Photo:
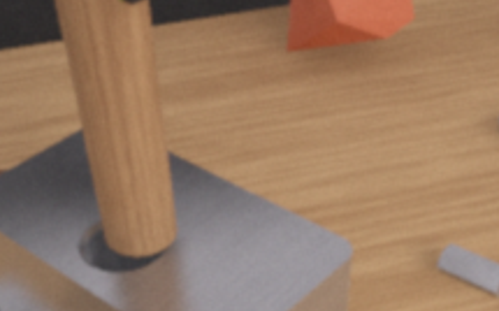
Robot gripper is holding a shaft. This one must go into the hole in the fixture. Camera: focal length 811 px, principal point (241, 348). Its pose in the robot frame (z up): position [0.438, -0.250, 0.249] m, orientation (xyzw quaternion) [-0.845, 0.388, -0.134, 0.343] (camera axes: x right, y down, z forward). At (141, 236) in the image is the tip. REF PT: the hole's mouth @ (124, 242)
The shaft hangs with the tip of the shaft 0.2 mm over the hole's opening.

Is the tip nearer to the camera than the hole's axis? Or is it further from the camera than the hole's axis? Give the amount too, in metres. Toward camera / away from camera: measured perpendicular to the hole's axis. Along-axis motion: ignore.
0.0015 m further

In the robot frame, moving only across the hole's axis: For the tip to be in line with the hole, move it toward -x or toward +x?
-x

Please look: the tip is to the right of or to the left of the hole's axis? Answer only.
right

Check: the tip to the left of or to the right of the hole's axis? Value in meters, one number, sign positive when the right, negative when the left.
0.0067

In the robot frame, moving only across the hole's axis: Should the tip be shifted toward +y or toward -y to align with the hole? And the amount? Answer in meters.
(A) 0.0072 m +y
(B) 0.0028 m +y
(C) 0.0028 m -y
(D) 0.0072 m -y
B

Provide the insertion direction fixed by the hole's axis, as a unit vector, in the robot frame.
[0.00, 0.00, -1.00]

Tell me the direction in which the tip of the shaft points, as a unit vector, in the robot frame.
[0.00, 0.00, -1.00]
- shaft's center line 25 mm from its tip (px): (132, 178)
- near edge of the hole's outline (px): (128, 268)
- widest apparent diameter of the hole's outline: 81 px
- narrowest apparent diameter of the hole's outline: 51 px
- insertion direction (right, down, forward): [0.04, 0.68, 0.73]
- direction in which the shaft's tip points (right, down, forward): [0.04, 0.68, 0.73]
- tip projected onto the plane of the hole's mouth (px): (141, 236)
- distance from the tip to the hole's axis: 0.0069 m
